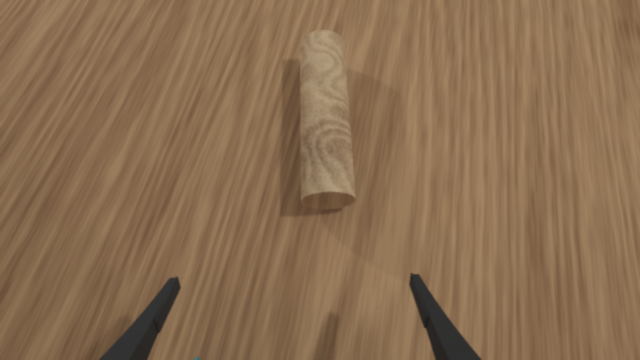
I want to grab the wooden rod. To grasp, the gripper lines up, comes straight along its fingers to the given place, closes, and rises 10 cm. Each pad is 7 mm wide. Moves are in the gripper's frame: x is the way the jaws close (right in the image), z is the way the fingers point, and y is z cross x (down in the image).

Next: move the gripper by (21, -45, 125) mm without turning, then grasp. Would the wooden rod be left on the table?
No.

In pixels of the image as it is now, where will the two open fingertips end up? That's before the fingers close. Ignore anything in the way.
(255, 113) and (402, 112)

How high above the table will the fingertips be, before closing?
14 mm
